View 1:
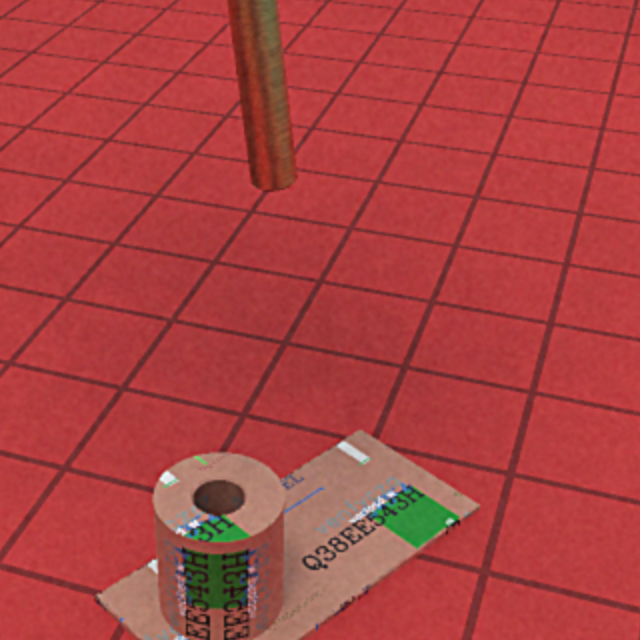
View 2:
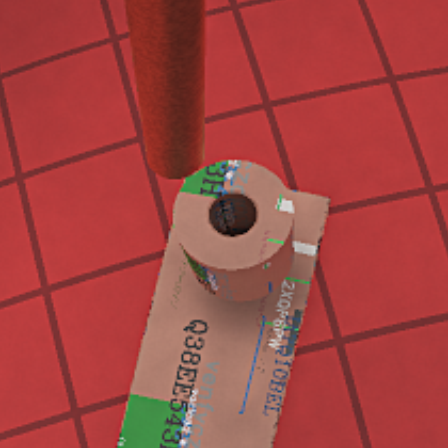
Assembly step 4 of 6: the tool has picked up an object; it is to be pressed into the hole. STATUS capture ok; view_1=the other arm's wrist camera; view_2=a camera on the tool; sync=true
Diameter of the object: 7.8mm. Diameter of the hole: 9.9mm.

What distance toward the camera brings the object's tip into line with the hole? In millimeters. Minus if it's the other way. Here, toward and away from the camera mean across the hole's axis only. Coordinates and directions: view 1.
9.3
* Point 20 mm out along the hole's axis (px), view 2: (224, 177)
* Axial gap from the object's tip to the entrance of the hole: 61.0 mm
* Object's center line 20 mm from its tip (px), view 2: (170, 81)
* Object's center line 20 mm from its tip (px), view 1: (260, 70)
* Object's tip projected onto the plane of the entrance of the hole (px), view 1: (272, 462)
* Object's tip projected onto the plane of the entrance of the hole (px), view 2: (217, 275)
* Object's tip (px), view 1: (274, 182)
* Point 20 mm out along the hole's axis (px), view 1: (216, 411)
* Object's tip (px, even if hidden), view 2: (175, 156)
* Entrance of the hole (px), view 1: (218, 495)
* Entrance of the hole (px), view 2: (232, 213)
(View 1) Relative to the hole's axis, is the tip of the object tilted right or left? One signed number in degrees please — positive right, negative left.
6.6
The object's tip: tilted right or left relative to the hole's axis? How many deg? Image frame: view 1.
6.6° right
